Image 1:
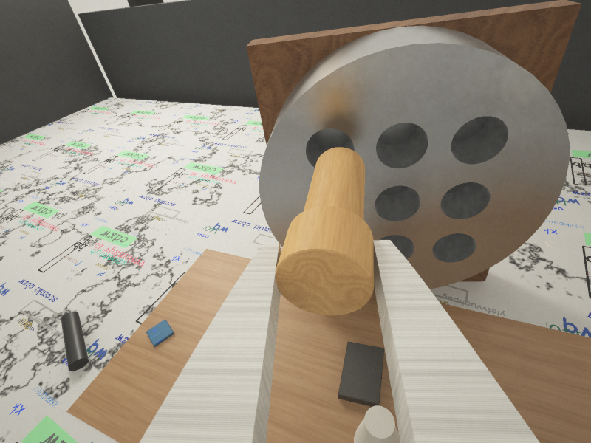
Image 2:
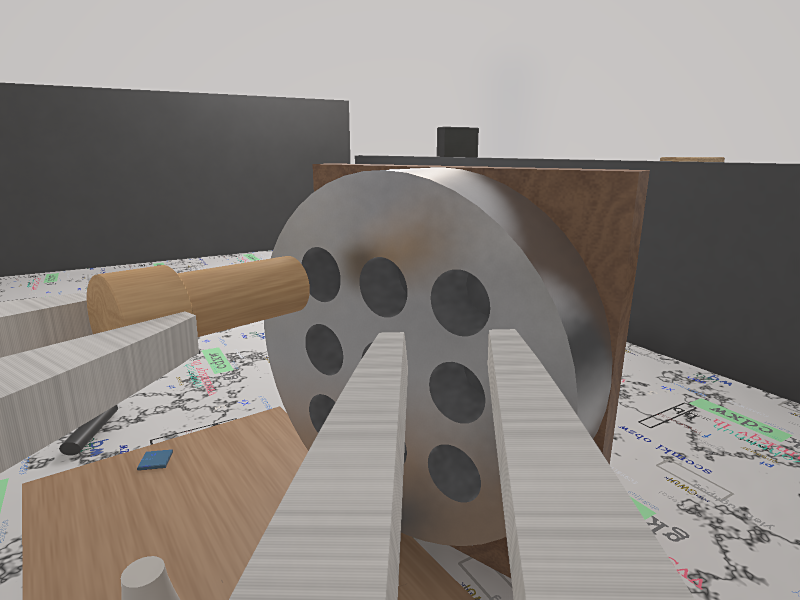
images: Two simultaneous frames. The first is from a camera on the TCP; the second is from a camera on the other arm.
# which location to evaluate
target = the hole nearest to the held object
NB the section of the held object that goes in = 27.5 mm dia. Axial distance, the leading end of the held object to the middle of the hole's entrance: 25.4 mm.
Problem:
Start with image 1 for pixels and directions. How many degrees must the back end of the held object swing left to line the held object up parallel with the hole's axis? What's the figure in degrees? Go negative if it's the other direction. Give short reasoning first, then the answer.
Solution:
Tip at x=339, y=169
50 mm back along its center line: x=331, y=226
If it were straight, that would be at x=339, y=228
The difference has a component of 7.8 px left
At about 2.29 px/mm, that's 7.8 / 2.29 = 3.4 mm
Its back end leans asin(3.4 / 50) = 4° that way, so its tip points right
Final answer: -4

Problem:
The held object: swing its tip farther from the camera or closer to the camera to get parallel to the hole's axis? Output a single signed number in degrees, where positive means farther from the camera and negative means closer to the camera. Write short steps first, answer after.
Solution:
If it were straight, the held object would be seen about 31° from end-on
It's seen about 30° from end-on
Its back end leans 31 - 30 = 1° closer to the camera, so its tip points farther from the camera
Final answer: -1
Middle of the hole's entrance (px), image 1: x=329, y=151
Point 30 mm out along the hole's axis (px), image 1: x=328, y=177
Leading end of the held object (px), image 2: x=291, y=283
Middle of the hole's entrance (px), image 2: x=320, y=274
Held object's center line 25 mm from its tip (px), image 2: x=246, y=293
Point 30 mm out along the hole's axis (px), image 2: x=275, y=286
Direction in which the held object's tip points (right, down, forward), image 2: [0.66, -0.19, 0.73]
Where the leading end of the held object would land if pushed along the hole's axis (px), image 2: x=328, y=274
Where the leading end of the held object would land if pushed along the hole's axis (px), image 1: x=340, y=148

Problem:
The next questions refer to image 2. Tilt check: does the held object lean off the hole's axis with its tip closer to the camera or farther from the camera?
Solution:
Closer
